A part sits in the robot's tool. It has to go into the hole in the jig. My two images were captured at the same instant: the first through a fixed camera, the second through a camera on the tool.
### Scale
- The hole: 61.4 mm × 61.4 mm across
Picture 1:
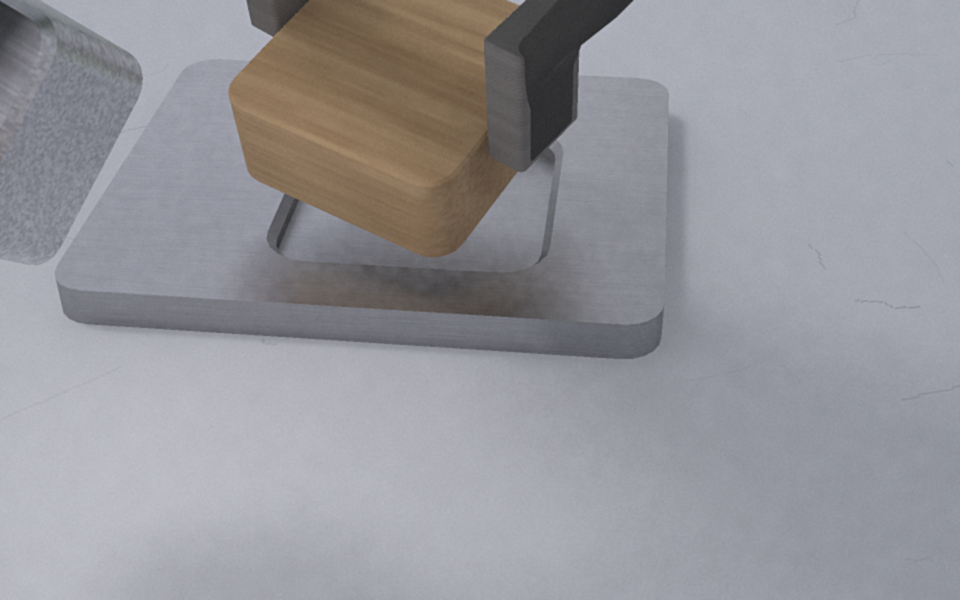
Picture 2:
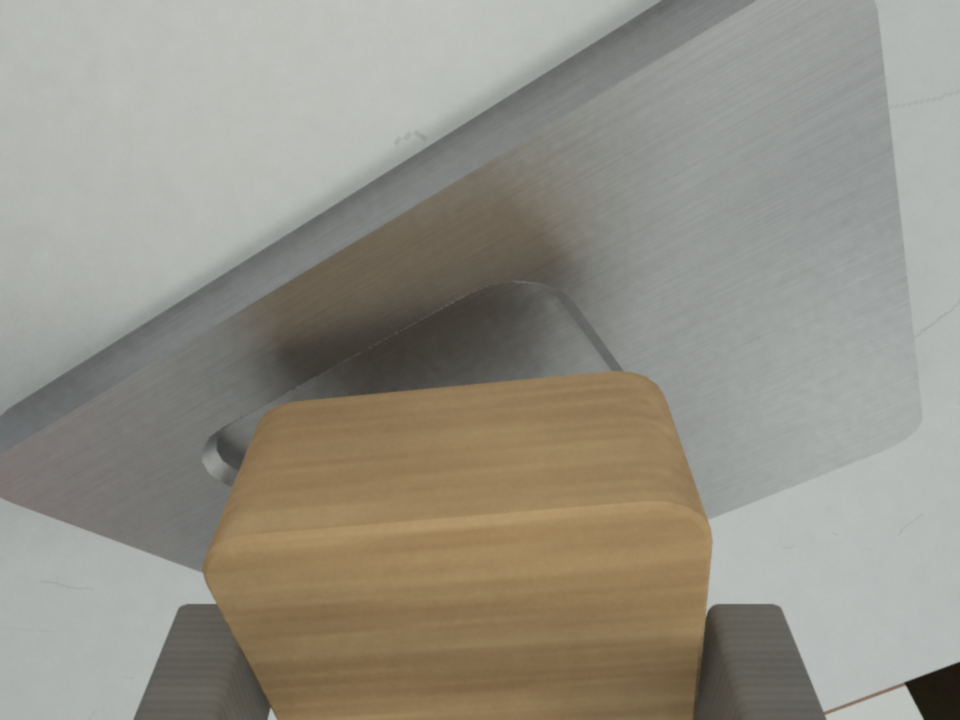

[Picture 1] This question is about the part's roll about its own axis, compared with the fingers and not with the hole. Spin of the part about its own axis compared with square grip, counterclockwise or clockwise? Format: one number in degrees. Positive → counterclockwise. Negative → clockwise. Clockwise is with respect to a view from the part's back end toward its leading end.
6.8

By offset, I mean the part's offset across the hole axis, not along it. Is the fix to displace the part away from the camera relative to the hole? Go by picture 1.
Yes

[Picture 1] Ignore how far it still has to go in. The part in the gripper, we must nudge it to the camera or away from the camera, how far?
Away from the camera, 2.5 mm.

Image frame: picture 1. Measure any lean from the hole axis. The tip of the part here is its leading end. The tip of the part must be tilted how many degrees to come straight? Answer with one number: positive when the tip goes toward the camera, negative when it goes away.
+17.8°

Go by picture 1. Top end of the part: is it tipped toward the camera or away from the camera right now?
toward

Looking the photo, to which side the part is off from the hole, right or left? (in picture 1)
Left

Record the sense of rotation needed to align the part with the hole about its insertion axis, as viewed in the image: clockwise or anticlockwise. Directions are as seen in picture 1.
anticlockwise

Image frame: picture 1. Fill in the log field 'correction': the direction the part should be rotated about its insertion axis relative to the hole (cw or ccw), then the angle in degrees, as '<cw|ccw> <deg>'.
ccw 24.4

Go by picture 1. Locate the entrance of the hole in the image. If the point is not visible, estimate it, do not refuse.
[421, 190]

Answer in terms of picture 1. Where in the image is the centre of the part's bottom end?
[405, 136]

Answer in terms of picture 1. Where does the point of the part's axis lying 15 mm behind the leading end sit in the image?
[400, 90]

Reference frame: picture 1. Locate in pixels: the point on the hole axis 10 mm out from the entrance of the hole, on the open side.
[420, 154]

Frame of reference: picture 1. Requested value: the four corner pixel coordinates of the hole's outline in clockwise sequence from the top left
[323, 123], [558, 134], [537, 269], [266, 253]

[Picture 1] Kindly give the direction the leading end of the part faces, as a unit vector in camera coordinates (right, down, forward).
[0.03, 0.59, 0.81]

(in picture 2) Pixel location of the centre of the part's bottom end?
[477, 529]

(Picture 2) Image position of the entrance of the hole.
[456, 456]

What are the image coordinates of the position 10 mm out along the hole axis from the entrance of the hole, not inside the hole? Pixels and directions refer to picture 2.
[465, 507]

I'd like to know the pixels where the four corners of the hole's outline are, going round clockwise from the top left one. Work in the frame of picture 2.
[188, 456], [533, 271], [672, 456], [410, 568]

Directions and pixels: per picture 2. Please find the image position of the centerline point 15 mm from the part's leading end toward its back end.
[476, 612]

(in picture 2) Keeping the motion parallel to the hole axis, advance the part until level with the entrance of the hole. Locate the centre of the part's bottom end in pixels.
[460, 443]

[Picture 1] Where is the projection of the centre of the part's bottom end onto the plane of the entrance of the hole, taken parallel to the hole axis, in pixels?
[408, 196]
